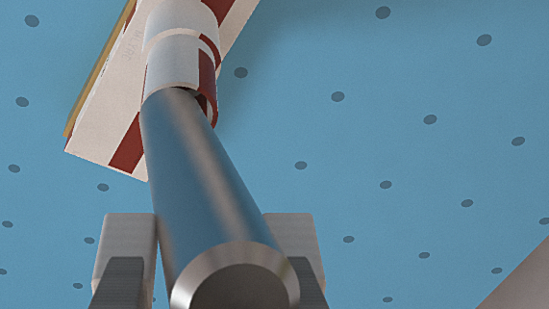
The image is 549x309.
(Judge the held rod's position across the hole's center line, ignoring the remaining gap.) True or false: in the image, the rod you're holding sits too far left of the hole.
True

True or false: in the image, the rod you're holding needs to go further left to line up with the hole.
False

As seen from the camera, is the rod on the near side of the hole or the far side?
near

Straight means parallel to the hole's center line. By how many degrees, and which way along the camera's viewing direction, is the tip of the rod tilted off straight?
20° away from the camera

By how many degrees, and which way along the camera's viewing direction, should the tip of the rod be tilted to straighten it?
20° toward the camera

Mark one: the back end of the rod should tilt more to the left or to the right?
left

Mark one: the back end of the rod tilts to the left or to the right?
right

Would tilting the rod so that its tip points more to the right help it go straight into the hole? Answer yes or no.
yes
